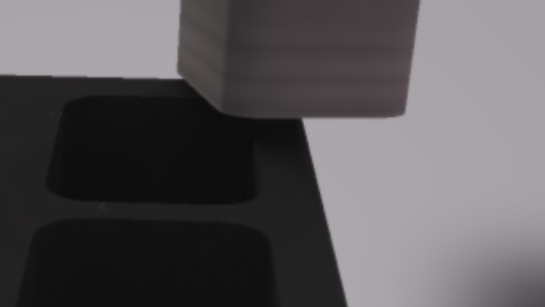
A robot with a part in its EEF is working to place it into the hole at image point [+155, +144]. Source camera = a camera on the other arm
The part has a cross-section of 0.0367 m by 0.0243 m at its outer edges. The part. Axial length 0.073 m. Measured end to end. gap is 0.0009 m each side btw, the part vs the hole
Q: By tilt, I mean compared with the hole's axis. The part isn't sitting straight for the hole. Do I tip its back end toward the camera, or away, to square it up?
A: Toward
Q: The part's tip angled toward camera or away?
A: toward
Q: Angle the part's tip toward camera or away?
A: away
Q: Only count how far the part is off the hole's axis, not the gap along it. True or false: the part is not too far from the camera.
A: False
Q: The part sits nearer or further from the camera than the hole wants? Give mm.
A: Further, 15.3 mm.
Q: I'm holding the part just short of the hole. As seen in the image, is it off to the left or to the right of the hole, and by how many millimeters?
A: To the right, 16.4 mm
